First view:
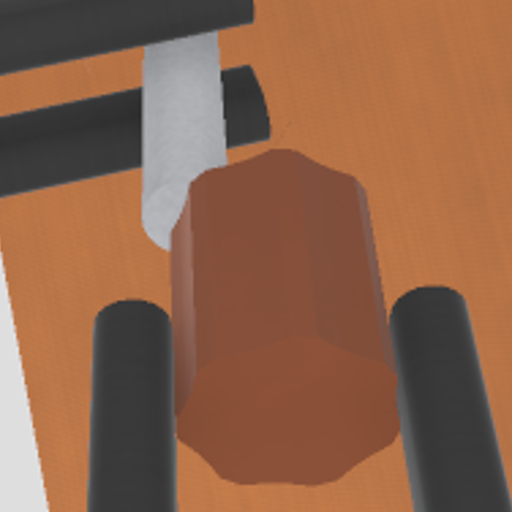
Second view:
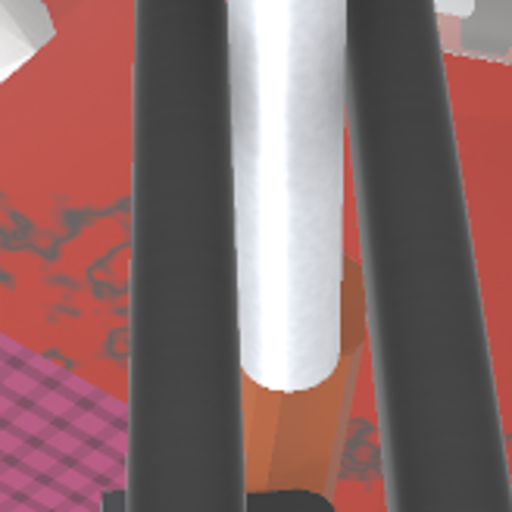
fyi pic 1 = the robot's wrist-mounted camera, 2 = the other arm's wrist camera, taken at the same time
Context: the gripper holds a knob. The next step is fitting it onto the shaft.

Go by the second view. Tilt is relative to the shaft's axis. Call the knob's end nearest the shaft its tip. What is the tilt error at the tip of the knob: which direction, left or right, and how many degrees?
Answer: Right, 6.6°
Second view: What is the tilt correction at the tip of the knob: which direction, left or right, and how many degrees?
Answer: Left, 6.6°
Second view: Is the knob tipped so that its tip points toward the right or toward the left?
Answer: Its tip points toward the right.
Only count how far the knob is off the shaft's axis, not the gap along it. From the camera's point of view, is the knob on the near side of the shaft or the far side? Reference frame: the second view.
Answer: The far side.
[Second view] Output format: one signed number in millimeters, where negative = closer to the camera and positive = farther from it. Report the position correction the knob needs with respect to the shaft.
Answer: -7.1
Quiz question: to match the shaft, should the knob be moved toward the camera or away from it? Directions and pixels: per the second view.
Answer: Toward it
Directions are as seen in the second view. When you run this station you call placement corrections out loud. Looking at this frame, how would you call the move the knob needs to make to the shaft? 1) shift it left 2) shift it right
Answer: 2
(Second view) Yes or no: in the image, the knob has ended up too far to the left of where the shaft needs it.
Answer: Yes
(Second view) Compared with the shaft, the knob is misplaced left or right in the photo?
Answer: Left
